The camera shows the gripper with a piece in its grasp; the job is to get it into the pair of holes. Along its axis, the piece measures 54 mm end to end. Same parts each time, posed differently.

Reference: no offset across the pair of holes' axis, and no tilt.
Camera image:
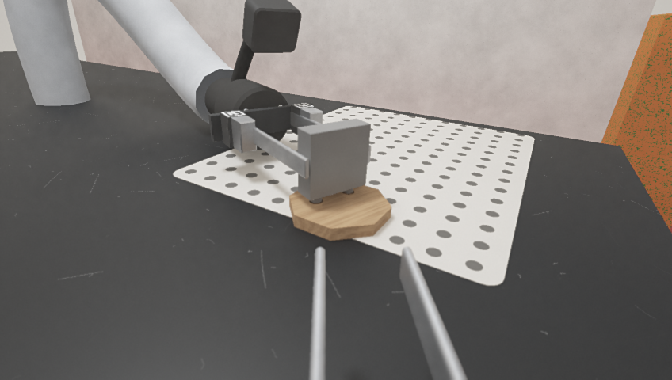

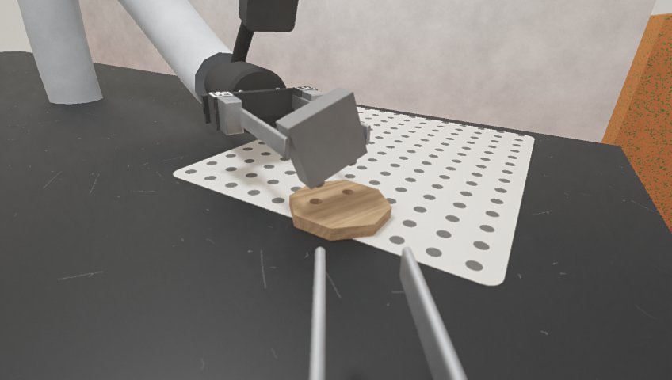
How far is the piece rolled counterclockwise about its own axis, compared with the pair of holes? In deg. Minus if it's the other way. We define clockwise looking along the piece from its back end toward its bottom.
-1
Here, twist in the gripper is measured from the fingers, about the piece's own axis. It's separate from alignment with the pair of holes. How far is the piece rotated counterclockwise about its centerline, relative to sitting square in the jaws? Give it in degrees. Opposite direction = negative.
2
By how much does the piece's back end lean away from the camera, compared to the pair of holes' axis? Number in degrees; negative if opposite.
-14
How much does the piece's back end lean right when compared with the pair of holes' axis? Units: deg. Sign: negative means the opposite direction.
-16
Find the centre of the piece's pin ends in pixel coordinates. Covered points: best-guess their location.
[336, 173]
